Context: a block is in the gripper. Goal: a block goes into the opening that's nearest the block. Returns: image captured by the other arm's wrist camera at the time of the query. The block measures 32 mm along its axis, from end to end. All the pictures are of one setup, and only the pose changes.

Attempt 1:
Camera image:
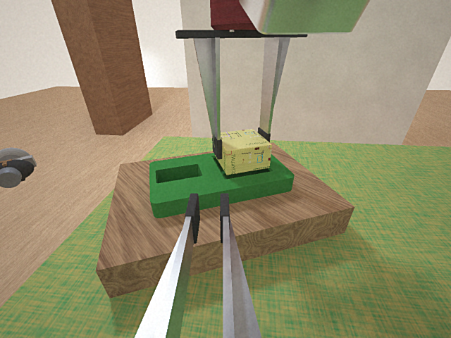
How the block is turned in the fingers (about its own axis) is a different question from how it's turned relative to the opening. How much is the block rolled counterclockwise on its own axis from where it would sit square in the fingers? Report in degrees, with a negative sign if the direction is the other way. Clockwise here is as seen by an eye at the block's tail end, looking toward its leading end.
0
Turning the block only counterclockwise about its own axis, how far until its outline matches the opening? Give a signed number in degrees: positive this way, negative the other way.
0
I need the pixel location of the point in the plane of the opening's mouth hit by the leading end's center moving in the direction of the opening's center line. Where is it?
[240, 163]
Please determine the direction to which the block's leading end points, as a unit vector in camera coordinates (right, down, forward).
[0.01, 0.86, 0.51]
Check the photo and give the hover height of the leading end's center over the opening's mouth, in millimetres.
2.7 mm

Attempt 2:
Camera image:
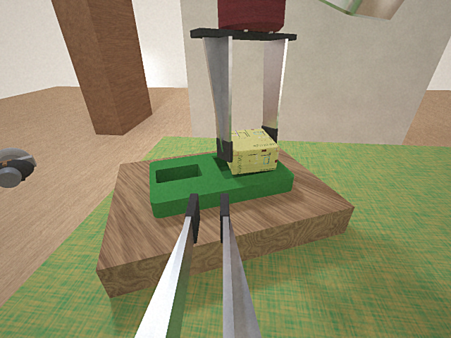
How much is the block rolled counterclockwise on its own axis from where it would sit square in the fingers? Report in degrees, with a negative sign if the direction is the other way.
-25
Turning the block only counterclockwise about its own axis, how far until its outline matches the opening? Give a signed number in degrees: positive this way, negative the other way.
5
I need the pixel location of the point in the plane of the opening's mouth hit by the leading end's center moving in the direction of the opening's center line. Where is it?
[247, 161]
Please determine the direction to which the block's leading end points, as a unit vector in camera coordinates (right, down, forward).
[0.00, 0.83, 0.56]
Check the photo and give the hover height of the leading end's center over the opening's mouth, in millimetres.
1.9 mm

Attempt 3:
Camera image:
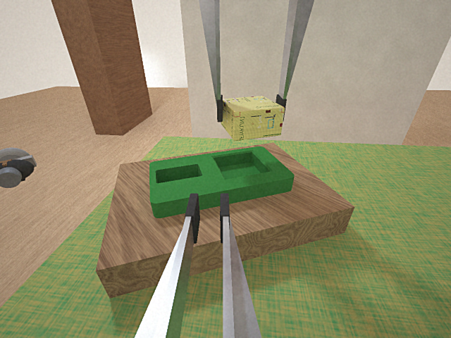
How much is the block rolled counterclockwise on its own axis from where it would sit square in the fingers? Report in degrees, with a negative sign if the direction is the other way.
16
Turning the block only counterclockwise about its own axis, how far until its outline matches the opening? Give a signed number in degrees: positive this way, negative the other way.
1
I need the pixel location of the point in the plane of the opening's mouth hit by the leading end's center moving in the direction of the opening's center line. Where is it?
[247, 162]
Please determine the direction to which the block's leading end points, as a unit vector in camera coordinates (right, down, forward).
[0.01, 0.85, 0.53]
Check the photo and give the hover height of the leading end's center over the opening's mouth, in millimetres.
45.1 mm

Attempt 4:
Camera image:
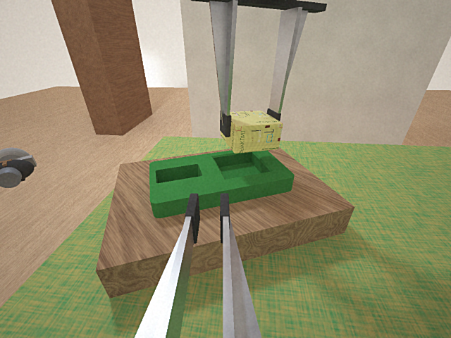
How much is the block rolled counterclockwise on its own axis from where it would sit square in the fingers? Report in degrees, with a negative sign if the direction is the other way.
0
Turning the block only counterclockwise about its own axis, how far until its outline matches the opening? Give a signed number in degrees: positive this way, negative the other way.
0
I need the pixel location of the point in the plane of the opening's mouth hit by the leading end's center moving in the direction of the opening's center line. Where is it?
[246, 161]
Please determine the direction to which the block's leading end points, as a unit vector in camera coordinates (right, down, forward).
[-0.04, 0.87, 0.50]
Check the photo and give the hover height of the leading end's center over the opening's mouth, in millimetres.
27.7 mm

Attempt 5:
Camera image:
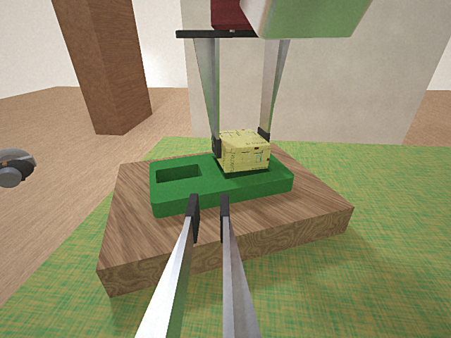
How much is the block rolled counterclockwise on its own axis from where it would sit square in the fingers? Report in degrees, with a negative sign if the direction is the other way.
0
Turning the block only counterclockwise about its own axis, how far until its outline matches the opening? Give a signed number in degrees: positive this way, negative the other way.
0
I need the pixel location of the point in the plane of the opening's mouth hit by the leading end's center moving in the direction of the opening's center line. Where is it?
[238, 162]
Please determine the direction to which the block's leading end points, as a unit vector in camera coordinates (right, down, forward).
[-0.05, 0.86, 0.50]
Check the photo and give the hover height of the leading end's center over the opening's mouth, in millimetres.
2.9 mm

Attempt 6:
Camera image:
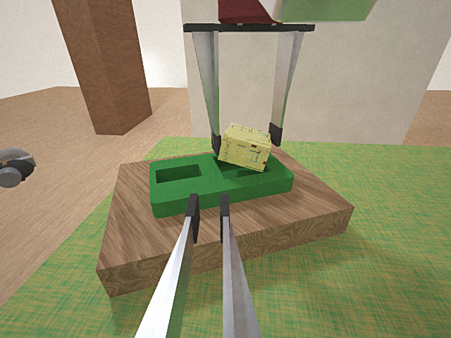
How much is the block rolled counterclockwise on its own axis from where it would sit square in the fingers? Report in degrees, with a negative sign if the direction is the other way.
-28
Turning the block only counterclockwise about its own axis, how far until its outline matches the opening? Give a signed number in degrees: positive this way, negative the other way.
28
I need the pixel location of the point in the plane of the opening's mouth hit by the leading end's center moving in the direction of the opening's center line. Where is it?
[242, 162]
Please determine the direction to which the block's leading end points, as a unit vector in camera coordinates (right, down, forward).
[-0.22, 0.85, 0.49]
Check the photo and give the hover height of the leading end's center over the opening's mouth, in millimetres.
8.0 mm

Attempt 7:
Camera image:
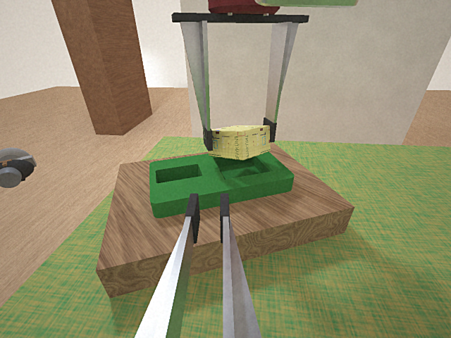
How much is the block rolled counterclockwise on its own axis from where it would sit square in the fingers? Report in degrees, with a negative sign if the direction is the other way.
30
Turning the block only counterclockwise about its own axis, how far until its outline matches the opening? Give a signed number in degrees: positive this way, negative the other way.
-30
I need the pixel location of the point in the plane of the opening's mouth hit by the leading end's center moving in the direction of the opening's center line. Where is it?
[239, 164]
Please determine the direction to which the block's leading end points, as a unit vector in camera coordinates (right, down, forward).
[0.07, 0.96, 0.28]
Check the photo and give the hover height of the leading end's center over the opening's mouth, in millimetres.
15.6 mm

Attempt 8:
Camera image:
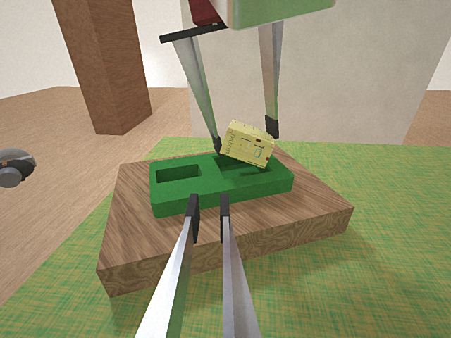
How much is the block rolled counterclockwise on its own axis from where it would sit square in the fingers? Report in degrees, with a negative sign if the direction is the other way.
-25
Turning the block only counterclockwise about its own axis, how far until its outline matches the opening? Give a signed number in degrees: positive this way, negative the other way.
25
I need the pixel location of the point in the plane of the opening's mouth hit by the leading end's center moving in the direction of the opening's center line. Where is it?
[242, 163]
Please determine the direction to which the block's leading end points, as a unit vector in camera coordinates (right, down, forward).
[-0.31, 0.86, 0.40]
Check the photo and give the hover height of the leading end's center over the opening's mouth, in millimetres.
13.7 mm
